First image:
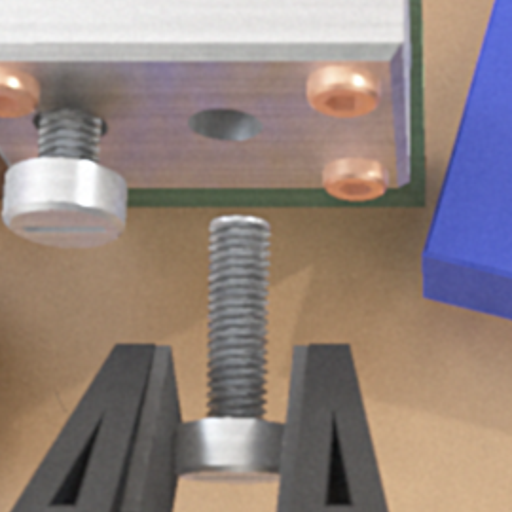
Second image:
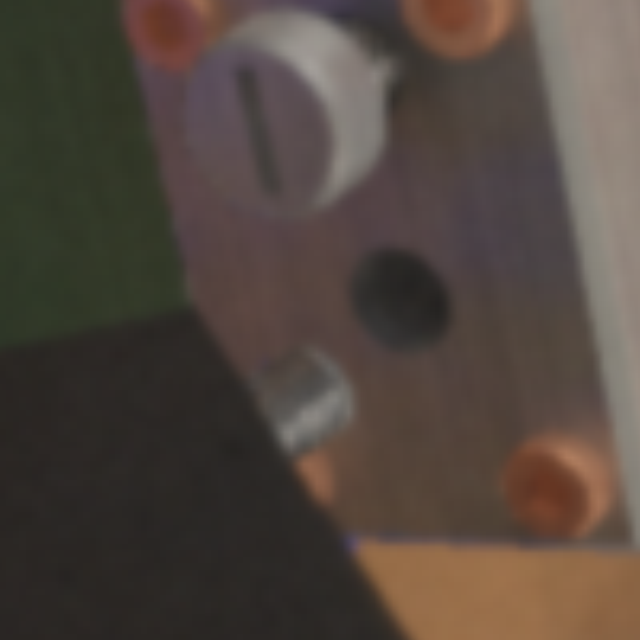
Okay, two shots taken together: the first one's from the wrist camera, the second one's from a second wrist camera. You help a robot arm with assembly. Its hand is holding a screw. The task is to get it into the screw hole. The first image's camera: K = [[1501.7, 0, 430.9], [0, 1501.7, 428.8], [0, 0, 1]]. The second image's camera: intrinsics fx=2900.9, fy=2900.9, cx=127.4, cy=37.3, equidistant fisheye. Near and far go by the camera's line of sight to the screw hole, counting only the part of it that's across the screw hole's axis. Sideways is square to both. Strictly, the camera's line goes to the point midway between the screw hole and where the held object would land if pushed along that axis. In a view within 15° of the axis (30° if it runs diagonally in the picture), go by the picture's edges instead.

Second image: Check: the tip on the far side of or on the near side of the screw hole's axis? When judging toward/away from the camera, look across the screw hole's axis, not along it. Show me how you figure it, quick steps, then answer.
The second image: tip at [313, 391], screw hole at [399, 300]
The first image: tip at [240, 224], screw hole at [225, 125]
Let g be the gap along the axis, d the offset away from the second image's camera, and s the offset downward in the second image
s ≈ 0.9 mm
In the second image it looks 7.4 mm out along the axis: 0.61 g + 0.79 d = 7.4
In the first image it looks 9.3 mm out along the axis: 0.91 g + 0.31 d - 0.28 s = 9.3
Solving: g = 9.9 mm, d = 1.7 mm
Answer: Far side
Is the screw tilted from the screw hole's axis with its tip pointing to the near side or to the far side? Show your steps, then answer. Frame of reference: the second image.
If it were straight, the screw would be seen about 40° from end-on
It's seen about 44° from end-on
Its back end leans 44 - 40 = 4° to the far side, so its tip points to the near side
Answer: Near side
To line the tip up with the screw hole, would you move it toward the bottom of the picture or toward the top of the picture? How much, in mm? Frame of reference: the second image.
0.9 mm up
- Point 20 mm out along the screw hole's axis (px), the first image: [218, 321]
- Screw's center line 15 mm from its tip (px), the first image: [237, 377]
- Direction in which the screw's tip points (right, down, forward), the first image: [0.00, -0.99, 0.15]
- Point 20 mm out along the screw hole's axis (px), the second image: [231, 437]
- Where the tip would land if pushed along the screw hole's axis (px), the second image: [392, 325]
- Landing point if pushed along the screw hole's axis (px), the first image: [243, 128]
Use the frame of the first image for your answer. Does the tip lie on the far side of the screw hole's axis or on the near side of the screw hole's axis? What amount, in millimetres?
0.6 mm to the far side
